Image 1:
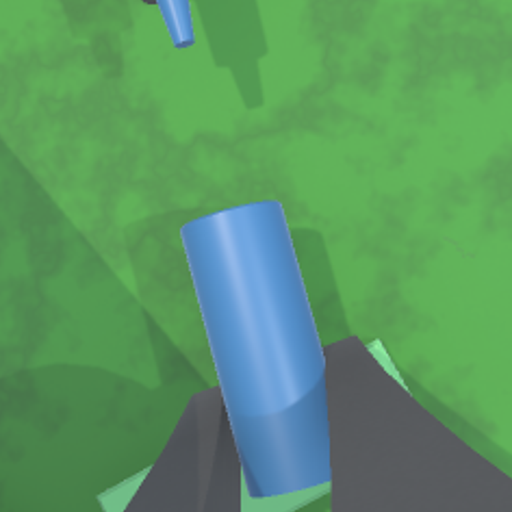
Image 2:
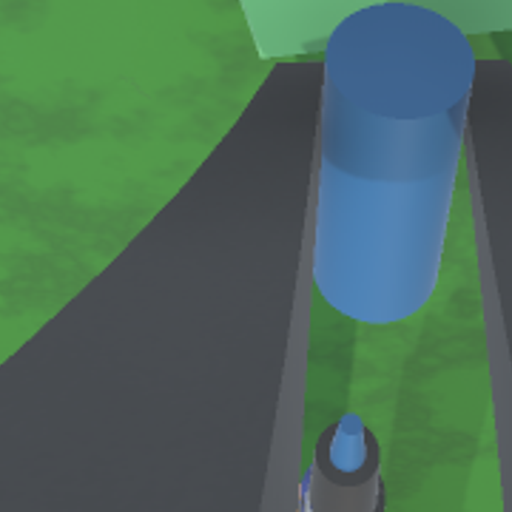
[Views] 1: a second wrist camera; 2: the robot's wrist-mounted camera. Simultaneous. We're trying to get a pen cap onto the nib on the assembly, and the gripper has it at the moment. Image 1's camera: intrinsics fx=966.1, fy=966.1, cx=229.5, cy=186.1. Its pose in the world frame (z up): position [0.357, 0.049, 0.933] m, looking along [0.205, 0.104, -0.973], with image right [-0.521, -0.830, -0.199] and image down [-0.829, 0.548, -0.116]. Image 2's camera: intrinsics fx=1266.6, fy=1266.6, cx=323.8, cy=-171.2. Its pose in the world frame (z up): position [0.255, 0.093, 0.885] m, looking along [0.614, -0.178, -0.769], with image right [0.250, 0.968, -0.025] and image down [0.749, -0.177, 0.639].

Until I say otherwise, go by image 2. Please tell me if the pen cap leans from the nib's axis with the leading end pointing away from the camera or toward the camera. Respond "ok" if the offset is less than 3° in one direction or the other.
ok

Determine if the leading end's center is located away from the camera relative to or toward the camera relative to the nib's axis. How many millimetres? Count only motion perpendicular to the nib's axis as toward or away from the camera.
7.6 mm away

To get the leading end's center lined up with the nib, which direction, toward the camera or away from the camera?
toward

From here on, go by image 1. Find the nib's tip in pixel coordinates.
(184, 44)

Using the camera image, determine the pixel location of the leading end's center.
(230, 215)

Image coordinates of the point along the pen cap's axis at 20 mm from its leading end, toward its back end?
(269, 361)

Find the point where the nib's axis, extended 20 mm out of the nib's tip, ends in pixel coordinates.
(224, 189)

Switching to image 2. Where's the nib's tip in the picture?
(351, 424)

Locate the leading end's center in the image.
(374, 265)

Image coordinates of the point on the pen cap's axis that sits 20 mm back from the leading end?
(387, 158)

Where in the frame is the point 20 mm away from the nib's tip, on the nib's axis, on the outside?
(361, 338)

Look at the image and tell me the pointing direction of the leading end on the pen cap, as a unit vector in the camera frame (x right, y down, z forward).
[-0.04, 0.77, 0.64]

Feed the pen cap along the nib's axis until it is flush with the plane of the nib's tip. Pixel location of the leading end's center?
(362, 364)

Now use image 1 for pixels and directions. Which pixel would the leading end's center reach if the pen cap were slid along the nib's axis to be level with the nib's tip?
(188, 61)
